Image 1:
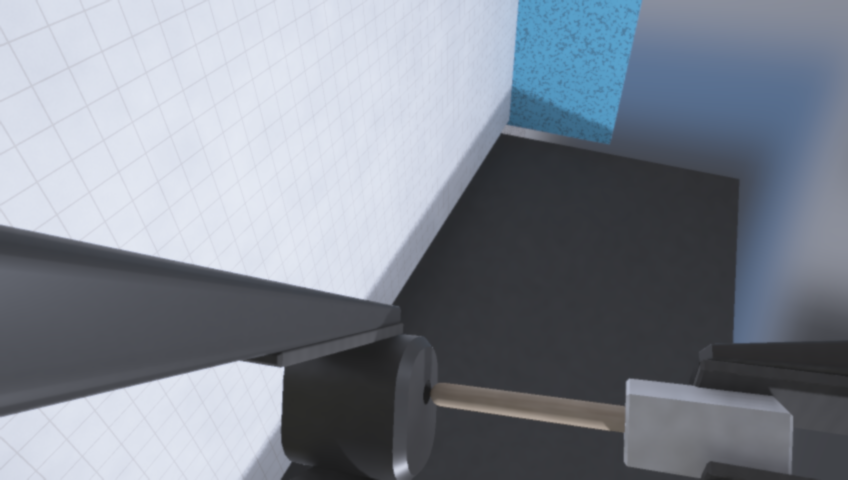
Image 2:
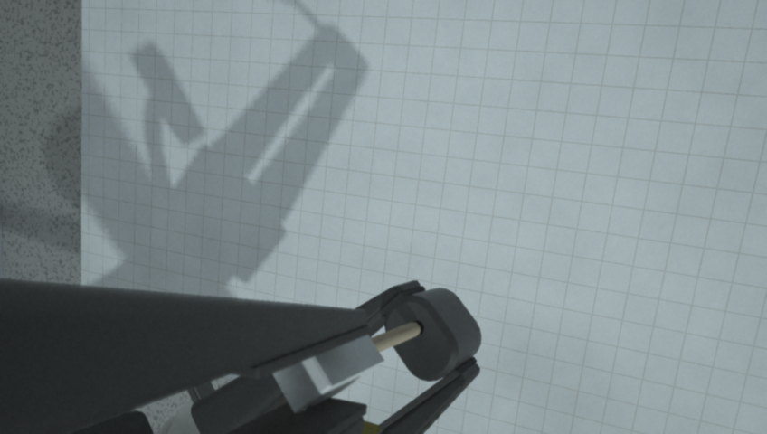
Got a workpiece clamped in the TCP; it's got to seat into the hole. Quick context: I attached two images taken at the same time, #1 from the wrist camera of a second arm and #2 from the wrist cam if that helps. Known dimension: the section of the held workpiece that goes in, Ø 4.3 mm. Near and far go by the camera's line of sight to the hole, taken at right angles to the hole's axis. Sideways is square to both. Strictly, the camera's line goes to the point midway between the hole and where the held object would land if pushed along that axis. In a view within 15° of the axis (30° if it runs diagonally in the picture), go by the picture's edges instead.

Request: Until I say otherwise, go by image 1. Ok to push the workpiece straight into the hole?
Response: Yes. It's lined up and straight, so guide it straight in.
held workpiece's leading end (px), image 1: [431, 392]
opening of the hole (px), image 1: [427, 392]
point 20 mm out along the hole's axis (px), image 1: [529, 406]
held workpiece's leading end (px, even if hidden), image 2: [416, 328]
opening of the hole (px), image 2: [417, 327]
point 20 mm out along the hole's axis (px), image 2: [387, 340]
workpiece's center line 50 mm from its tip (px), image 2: [322, 366]
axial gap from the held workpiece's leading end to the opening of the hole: 0.1 cm
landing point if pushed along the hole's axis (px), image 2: [417, 327]
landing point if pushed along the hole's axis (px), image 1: [427, 392]
